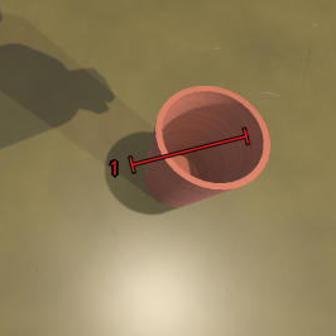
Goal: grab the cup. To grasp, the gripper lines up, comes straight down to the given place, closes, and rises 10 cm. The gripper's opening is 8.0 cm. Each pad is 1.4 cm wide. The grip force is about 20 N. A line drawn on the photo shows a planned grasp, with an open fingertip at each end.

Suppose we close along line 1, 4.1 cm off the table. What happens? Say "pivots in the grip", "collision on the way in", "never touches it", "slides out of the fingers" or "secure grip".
secure grip
